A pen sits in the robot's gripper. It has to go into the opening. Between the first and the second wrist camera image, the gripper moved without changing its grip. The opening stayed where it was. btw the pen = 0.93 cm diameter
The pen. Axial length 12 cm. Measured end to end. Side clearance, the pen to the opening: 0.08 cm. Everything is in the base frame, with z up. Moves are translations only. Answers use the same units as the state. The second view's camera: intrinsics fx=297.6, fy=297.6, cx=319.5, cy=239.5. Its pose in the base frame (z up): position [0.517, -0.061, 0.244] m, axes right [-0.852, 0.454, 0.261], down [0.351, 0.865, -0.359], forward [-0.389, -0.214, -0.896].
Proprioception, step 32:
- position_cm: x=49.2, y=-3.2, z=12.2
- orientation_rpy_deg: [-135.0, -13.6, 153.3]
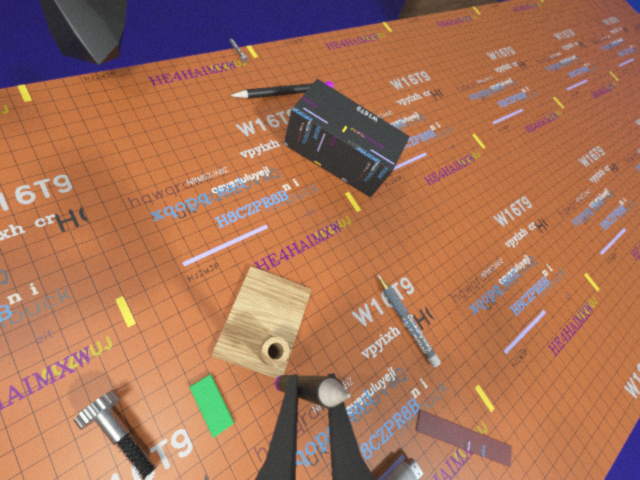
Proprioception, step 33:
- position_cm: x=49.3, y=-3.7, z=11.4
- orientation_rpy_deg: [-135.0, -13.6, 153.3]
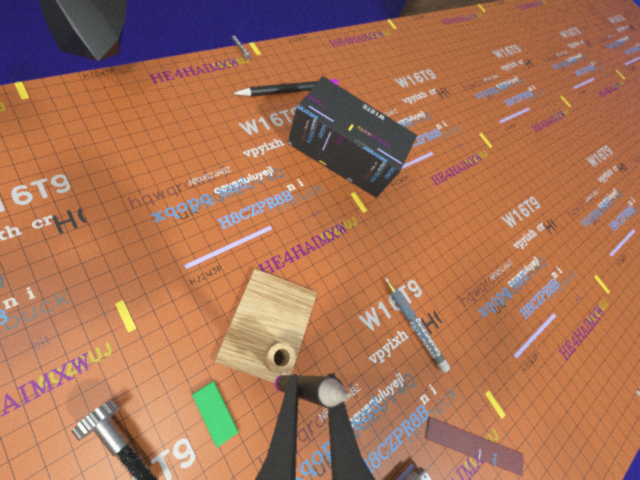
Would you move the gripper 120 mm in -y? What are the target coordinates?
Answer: x=49.3, y=-15.7, z=11.4
